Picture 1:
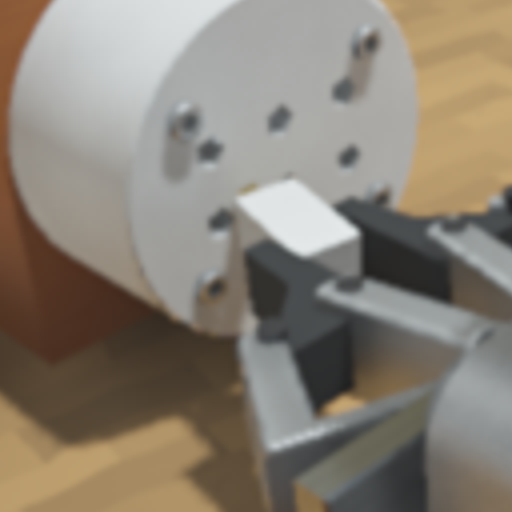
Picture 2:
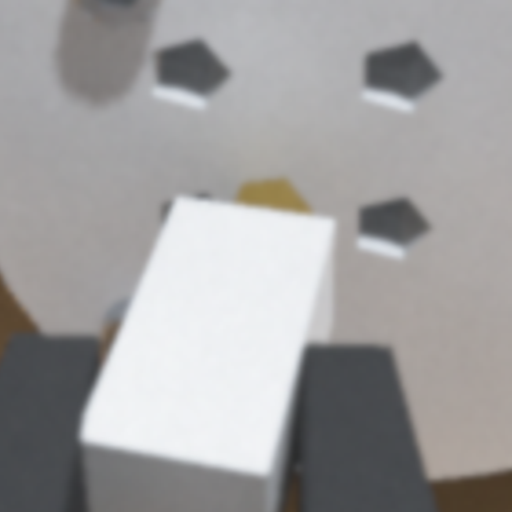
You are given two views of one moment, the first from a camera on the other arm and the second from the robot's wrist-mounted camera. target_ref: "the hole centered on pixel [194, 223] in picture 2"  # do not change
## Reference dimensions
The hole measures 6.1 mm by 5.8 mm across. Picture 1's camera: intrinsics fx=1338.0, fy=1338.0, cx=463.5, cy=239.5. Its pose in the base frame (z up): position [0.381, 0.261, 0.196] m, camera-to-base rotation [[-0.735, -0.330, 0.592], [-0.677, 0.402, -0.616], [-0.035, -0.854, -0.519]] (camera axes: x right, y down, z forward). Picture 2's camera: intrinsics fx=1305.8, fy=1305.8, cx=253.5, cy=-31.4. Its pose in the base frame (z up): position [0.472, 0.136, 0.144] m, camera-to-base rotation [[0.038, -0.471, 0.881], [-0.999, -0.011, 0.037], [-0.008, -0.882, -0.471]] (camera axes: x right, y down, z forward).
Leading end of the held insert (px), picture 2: [274, 203]
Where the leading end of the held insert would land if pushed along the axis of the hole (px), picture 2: [274, 198]
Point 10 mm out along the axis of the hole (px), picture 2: [183, 314]
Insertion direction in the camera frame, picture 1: [-0.74, -0.33, 0.59]
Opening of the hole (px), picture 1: [220, 223]
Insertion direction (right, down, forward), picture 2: [0.04, -0.47, 0.88]
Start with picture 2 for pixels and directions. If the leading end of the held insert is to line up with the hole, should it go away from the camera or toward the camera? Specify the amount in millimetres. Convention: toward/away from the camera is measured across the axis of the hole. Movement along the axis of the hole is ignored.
Away, 3.1 mm
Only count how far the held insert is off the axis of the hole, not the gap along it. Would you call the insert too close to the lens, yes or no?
Yes
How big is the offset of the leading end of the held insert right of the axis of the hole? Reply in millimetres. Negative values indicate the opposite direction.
6.1
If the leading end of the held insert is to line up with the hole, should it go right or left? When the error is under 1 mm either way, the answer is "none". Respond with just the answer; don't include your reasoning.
Left
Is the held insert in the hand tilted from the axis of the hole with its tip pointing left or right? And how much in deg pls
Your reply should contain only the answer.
Right, 11°
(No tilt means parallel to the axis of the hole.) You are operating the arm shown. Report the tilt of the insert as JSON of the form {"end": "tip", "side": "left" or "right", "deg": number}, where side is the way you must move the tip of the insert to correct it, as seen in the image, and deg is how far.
{"end": "tip", "side": "left", "deg": 11}
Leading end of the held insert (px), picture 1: [249, 197]
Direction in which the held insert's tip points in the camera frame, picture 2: [0.23, -0.51, 0.83]
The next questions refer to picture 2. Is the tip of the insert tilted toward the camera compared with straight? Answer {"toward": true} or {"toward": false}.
{"toward": true}
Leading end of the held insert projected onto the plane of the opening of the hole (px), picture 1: [247, 196]
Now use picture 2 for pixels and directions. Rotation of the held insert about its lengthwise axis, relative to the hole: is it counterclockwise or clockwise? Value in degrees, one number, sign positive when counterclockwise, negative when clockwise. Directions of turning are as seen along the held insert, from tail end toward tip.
0
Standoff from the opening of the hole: 0.7 mm
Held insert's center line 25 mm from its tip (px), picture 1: [323, 263]
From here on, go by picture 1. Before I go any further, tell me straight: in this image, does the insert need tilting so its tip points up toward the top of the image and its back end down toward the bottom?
No
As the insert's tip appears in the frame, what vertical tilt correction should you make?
Tip tilted down
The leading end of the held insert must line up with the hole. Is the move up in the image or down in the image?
Down
